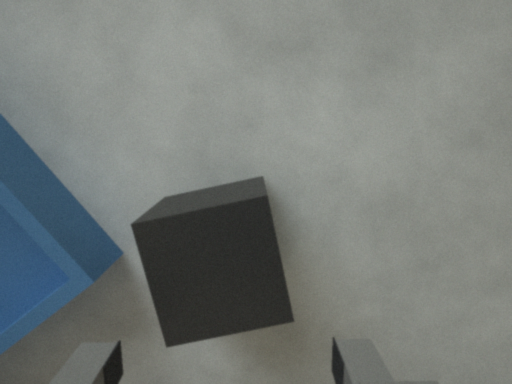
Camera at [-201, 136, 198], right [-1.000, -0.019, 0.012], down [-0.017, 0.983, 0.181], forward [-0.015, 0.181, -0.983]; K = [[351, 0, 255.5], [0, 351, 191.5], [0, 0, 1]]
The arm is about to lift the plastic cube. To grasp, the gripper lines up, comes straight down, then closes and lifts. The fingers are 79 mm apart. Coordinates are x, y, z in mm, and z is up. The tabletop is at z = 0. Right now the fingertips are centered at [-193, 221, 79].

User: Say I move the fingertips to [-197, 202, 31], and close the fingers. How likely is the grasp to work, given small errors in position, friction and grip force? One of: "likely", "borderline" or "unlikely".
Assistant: borderline
